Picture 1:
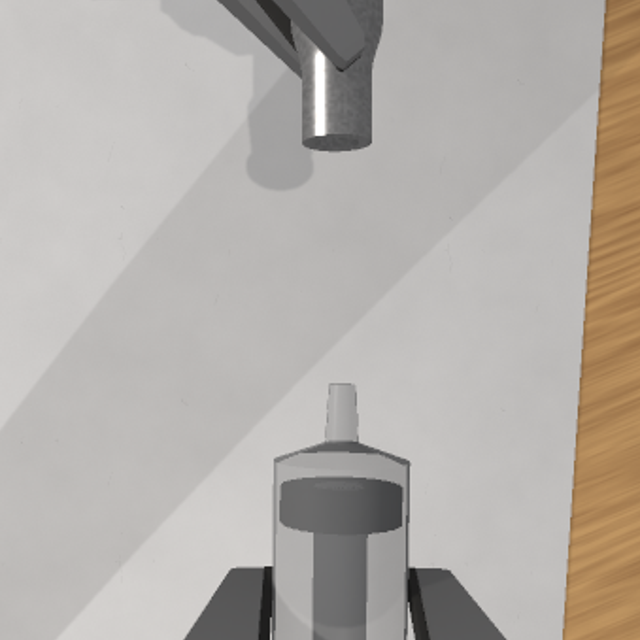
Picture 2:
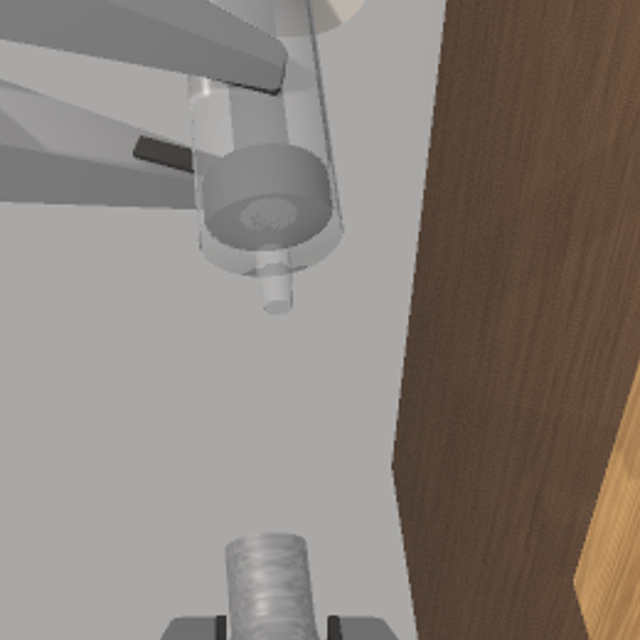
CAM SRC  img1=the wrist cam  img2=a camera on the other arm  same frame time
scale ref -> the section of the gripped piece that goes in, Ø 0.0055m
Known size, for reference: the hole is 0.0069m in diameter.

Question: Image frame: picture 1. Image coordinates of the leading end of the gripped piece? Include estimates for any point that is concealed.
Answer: (342, 384)
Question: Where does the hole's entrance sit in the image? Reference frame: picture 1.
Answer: (337, 143)
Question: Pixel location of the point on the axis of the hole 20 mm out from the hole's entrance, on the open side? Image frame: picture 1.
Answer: (337, 271)
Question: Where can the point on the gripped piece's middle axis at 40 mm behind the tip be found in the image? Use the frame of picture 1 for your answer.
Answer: (339, 623)
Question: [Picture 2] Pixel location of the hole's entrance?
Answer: (265, 546)
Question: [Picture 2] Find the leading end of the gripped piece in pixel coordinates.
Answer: (278, 307)
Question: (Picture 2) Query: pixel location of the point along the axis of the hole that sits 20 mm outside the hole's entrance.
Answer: (252, 412)
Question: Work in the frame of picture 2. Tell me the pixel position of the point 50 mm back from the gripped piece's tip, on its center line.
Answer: (251, 55)
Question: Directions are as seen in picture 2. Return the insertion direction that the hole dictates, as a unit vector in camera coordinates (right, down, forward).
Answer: [0.08, 0.89, -0.45]
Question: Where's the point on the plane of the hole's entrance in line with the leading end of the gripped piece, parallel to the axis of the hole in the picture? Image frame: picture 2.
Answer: (305, 547)
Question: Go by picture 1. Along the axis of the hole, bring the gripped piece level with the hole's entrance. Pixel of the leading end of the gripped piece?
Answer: (342, 151)
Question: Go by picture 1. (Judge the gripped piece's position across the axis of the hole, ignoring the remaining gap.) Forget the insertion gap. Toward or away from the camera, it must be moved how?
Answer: Toward the camera
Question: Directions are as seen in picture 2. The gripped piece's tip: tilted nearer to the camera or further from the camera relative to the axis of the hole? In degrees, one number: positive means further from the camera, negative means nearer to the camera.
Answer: 1
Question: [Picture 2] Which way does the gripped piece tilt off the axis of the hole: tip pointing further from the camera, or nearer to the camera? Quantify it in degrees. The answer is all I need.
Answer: further, 1°
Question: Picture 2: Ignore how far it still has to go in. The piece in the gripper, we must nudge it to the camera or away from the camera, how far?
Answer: To the camera, 1.9 mm.
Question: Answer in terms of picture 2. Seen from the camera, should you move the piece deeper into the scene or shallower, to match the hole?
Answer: Shallower
